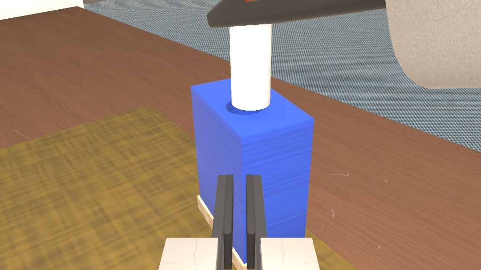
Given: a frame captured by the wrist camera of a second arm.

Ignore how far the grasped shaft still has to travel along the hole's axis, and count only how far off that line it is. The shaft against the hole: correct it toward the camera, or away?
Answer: away
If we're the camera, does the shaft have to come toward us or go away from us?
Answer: away from us
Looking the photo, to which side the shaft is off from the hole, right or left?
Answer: Right
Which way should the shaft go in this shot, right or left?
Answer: It should go left.
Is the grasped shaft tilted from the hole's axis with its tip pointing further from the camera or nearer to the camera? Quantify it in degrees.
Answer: 0 degrees
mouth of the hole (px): (244, 106)
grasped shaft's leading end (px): (250, 101)
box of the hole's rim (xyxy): [225, 98, 263, 114]
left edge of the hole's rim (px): (225, 106)
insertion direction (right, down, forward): [0.02, 0.87, 0.50]
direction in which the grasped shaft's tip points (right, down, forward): [0.02, 0.87, 0.50]
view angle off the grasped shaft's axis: 65 degrees
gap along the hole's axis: 4.4 mm
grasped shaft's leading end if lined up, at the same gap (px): (244, 97)
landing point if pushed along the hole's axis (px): (250, 110)
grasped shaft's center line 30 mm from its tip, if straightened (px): (250, 36)
